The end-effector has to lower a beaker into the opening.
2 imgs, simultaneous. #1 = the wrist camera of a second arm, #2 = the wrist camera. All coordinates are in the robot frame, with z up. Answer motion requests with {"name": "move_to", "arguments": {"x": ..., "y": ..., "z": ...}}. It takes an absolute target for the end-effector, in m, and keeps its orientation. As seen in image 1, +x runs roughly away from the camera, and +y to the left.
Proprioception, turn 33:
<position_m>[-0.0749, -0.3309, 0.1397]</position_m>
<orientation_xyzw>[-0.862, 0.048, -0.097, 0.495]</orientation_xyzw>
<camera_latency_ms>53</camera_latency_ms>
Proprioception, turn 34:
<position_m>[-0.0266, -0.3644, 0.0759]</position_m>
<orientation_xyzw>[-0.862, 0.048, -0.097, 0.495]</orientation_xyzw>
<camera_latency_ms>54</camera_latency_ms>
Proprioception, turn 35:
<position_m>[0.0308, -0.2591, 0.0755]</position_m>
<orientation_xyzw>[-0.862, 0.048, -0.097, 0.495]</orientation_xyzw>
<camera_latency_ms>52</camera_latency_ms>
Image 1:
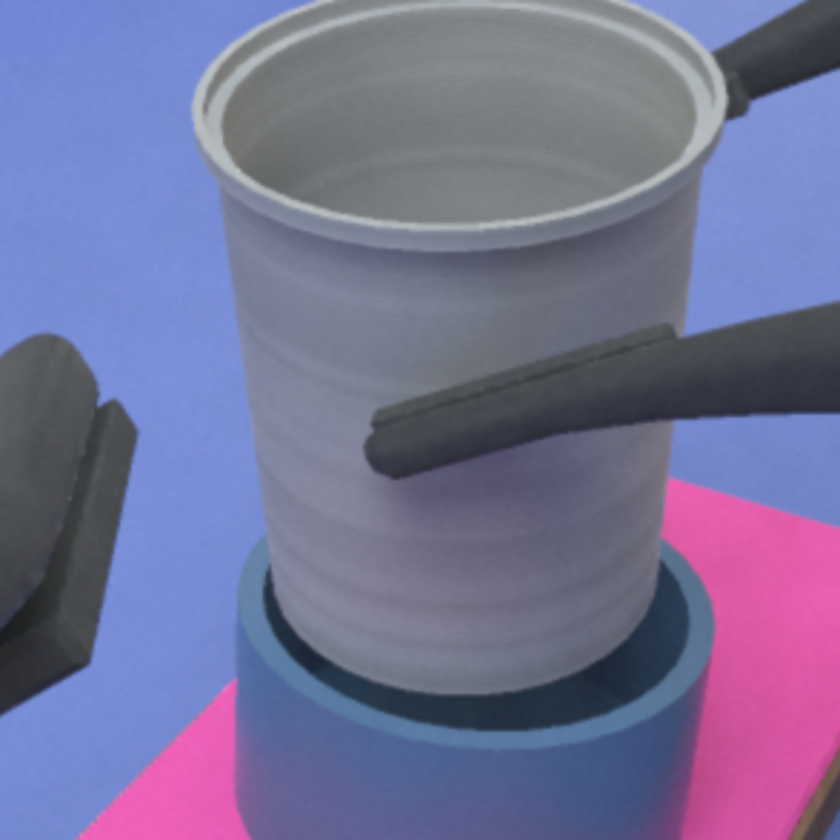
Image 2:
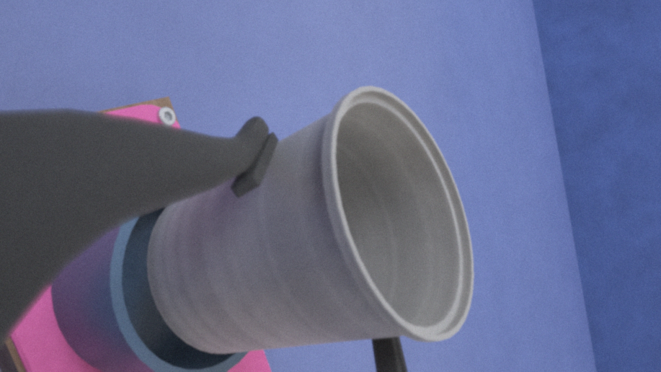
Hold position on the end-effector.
{"name": "move_to", "arguments": {"x": 0.0308, "y": -0.2591, "z": 0.0755}}
